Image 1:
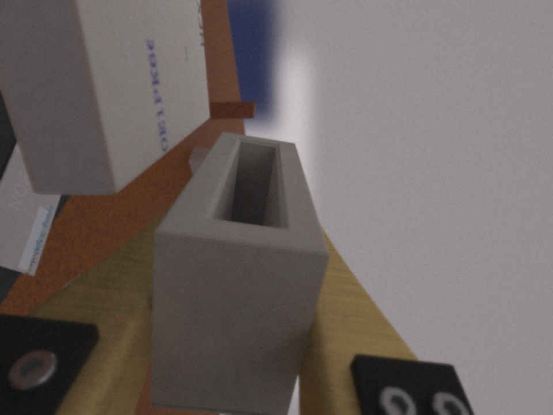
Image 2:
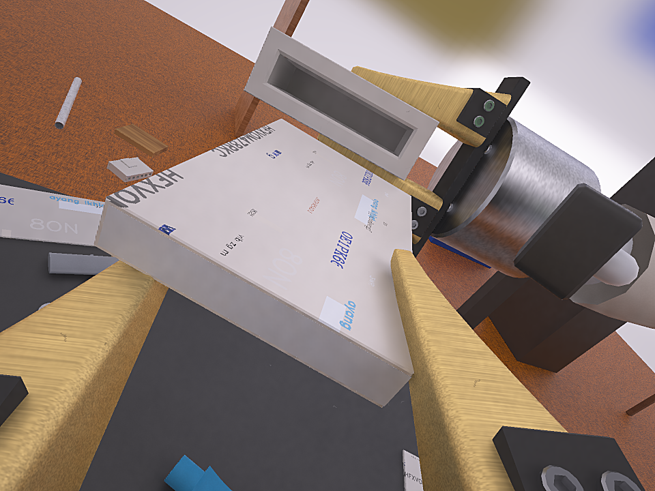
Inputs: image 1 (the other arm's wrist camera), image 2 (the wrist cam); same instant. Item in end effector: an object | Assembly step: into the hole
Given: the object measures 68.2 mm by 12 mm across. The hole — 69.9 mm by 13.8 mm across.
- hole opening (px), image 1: [254, 168]
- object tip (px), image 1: [156, 141]
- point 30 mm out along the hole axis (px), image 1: [270, 55]
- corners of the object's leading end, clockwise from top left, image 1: [34, 194], [173, 118], [210, 118], [117, 194]
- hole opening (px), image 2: [339, 105]
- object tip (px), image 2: [340, 168]
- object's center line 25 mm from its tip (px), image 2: [331, 183]
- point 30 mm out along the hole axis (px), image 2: [333, 101]
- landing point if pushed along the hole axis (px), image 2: [341, 167]
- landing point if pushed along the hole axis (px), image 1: [156, 170]
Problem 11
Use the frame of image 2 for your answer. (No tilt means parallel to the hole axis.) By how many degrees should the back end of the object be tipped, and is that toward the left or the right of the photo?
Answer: 4°, toward the right.
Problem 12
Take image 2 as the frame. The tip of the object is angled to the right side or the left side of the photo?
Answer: It is angled to the right side.
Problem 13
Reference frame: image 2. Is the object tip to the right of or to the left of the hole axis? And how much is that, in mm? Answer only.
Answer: 1.2 mm right
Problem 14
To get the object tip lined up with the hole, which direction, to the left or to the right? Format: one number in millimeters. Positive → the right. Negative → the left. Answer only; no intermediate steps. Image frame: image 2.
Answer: -1.2
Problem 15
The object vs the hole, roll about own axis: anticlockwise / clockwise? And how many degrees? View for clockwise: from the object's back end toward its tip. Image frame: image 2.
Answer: 2° clockwise
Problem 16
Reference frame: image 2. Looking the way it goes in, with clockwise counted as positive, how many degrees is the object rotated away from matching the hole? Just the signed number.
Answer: +2
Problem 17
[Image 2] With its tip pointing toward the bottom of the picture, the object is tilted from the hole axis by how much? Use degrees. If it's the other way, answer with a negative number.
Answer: -9
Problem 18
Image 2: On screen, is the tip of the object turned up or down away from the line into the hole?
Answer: up
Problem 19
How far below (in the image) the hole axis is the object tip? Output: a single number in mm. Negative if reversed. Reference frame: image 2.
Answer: 27.7
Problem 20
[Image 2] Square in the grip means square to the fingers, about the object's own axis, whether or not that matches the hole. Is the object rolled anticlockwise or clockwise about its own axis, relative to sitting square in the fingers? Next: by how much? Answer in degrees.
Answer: 20° clockwise
